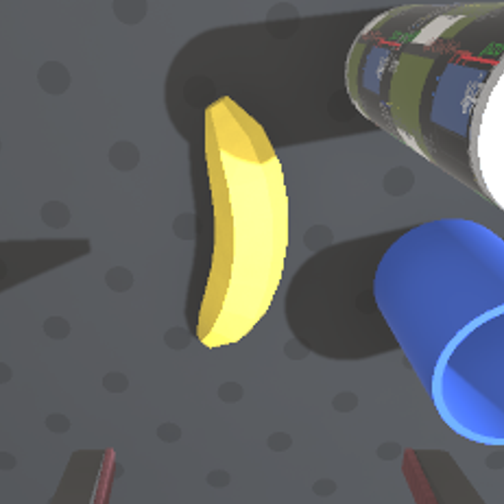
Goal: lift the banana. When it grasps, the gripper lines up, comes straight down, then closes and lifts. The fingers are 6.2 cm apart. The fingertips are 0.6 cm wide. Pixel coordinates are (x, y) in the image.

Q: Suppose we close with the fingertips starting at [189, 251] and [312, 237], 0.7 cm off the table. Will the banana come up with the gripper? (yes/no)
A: yes
